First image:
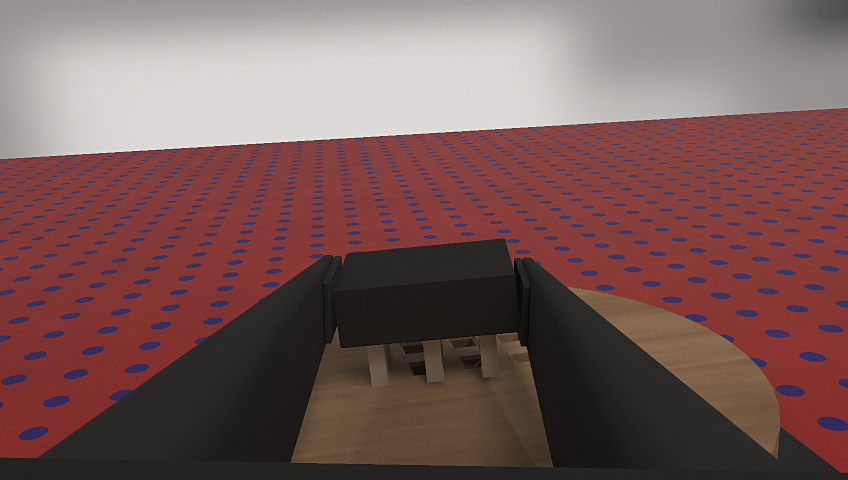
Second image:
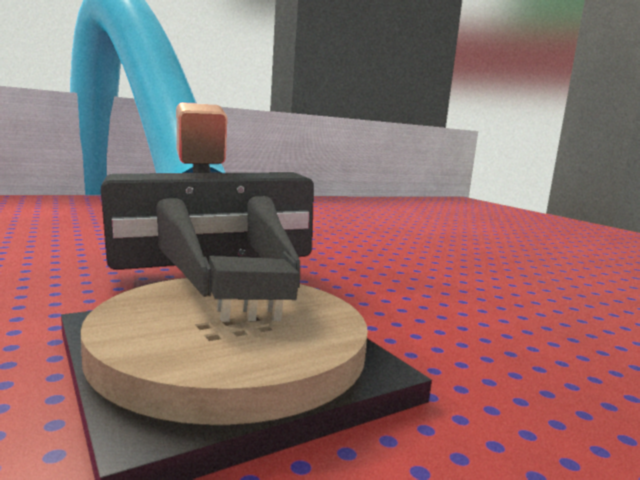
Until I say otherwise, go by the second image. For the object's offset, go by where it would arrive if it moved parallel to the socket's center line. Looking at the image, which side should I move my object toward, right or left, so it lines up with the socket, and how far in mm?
Left, 5.7 mm
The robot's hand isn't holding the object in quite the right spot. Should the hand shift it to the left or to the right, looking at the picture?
It should shift it to the left.
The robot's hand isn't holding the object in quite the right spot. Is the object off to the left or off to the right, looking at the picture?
It's off to the right.
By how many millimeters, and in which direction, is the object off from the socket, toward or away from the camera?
11.6 mm away from the camera
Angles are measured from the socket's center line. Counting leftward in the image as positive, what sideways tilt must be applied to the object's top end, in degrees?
3°
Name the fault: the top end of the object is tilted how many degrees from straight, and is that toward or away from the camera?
2 degrees away from the camera
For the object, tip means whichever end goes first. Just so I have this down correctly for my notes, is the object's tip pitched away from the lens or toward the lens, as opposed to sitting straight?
Toward
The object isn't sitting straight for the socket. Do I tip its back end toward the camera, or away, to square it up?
Toward
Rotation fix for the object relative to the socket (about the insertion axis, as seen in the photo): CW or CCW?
CCW
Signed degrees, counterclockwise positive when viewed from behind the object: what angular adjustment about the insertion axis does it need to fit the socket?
+12
